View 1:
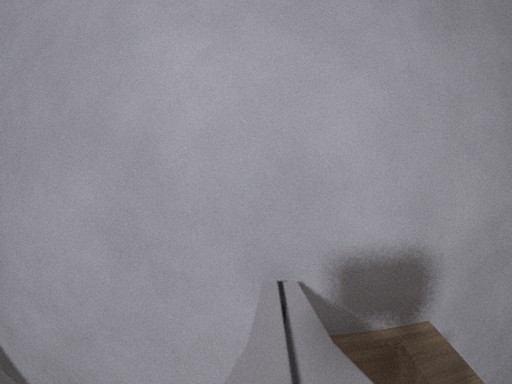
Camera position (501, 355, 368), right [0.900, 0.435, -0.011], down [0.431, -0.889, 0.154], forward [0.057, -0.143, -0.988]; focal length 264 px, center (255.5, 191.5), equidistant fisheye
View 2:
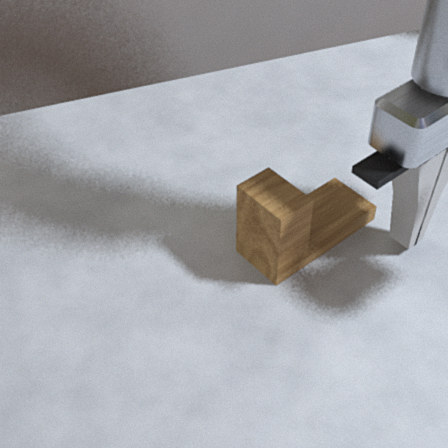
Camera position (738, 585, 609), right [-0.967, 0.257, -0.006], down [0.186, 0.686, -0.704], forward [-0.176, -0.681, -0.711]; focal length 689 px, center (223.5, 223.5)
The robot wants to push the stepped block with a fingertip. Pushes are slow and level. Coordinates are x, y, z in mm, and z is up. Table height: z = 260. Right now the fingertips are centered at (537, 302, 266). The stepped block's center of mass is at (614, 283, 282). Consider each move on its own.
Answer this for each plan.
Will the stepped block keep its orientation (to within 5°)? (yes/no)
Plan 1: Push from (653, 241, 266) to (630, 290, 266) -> no
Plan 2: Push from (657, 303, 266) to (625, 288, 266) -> yes
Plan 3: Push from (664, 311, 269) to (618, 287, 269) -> yes
